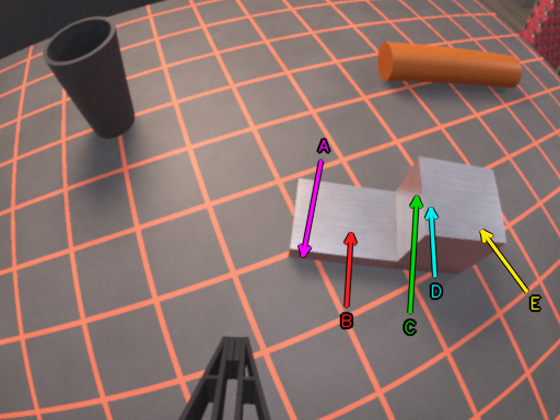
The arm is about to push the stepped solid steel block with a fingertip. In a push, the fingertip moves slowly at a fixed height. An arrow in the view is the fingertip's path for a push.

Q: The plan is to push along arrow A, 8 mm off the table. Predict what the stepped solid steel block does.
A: It slides, and turns counterclockwise by about 40° (seen from above).
